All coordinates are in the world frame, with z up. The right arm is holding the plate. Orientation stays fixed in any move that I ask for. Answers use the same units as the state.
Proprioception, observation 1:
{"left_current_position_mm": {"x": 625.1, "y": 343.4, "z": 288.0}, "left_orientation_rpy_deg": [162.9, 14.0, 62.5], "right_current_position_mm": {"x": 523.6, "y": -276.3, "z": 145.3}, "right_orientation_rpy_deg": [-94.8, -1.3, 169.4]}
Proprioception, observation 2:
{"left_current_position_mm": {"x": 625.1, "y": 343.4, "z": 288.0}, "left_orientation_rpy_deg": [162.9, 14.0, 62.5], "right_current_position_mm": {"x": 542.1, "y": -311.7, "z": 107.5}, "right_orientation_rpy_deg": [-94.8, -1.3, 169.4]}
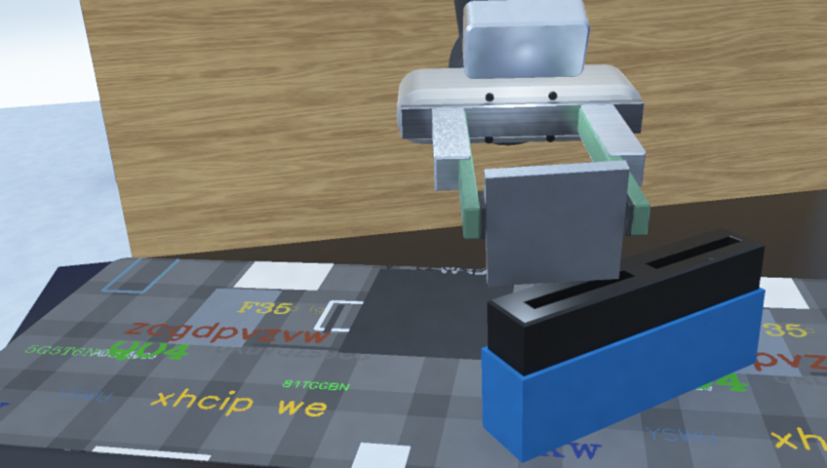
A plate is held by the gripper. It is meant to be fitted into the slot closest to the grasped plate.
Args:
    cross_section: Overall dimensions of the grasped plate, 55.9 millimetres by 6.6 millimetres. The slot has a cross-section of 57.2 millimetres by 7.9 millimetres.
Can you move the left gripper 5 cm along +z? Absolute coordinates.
{"x": 625.1, "y": 343.4, "z": 338.0}

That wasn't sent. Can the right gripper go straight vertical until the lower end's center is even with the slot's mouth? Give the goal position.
{"x": 542.1, "y": -311.7, "z": 98.6}
